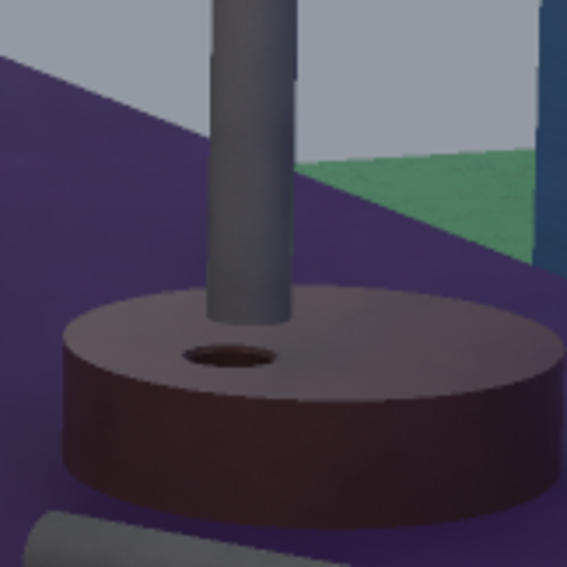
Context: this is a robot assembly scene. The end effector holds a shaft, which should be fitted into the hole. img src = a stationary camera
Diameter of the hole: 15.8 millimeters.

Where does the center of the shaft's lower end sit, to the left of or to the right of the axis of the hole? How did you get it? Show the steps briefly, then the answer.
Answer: Tip at (249,316), hole at (230,355)
Gap along the axis ≈ 10.3 mm
Pushed straight in, it lands at (248,371)
Its miss has a component of 17.9 px to the right
Scale that way ≈ 5.42 px/mm
Offset = 17.9 / 5.42 = 3.3 mm
Answer: Right
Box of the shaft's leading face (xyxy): [206, 307, 291, 326]
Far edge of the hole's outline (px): (230,346)
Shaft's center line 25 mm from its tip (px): (251,181)
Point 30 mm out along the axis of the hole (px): (233,197)
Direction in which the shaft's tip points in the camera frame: [-0.01, 0.99, 0.12]
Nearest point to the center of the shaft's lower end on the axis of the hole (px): (231,301)
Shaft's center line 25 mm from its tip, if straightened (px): (251,181)
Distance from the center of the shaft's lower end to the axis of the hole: 12.4 mm
